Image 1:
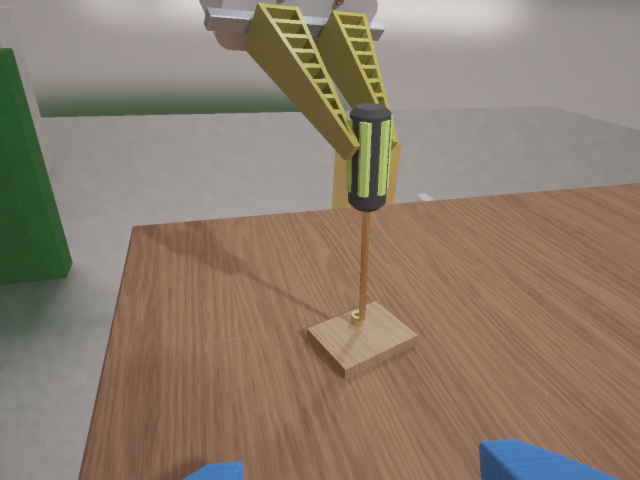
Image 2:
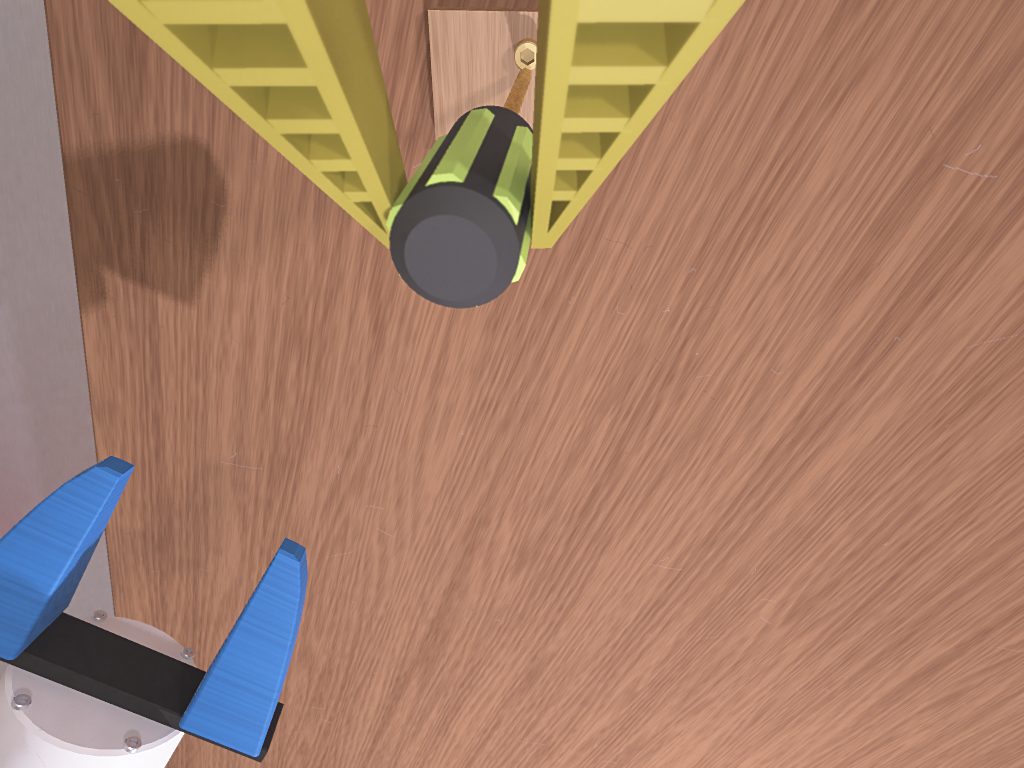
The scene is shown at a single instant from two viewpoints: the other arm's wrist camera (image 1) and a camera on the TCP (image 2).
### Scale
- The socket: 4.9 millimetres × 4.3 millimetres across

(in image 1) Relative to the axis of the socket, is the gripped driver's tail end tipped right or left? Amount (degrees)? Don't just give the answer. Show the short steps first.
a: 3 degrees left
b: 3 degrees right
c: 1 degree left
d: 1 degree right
Leading end at (362, 318)
50 mm back along its center line: (364, 250)
If it were straight, that would be at (369, 248)
The difference has a component of 4.5 px left
At about 1.8 px/mm, that's 4.5 / 1.8 = 2.5 mm
Its tail end leans asin(2.5 / 50) = 3° that way, so its leading end points right
Answer: a

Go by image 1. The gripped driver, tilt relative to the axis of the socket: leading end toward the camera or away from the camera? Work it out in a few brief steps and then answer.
If it were straight, the gripped driver would be seen about 52° from end-on
It's seen about 49° from end-on
Its tail end leans 52 - 49 = 3° toward the camera, so its leading end points away from the camera
Answer: Away

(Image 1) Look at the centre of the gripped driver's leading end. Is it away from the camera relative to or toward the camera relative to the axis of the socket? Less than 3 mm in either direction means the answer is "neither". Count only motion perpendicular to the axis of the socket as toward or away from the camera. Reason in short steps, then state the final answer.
Leading end at (362, 318), socket at (357, 314)
Gap along the axis ≈ 0.3 mm
Pushed straight in, it lands at (362, 319)
Its miss has a component of 4.0 px toward the camera
Scale that way ≈ 1.01 px/mm
Offset = 4.0 / 1.01 = 4.0 mm
Answer: Toward
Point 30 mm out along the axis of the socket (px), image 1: (361, 274)
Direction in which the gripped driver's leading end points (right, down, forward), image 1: [0.02, 0.86, 0.51]
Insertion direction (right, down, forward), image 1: [-0.04, 0.88, 0.48]
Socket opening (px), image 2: (527, 56)
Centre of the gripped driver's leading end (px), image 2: (525, 74)
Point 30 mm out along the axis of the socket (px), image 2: (525, 78)
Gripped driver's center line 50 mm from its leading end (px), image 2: (508, 117)
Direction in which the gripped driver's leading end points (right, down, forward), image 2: [0.10, -0.60, 0.79]
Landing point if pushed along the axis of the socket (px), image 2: (525, 74)
